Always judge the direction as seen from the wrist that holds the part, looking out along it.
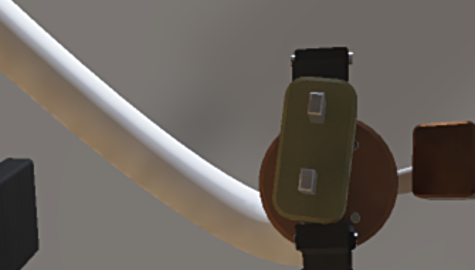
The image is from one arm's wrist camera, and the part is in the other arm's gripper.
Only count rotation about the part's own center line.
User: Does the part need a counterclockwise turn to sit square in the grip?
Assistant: no
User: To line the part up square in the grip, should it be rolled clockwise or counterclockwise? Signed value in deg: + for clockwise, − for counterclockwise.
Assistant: 8
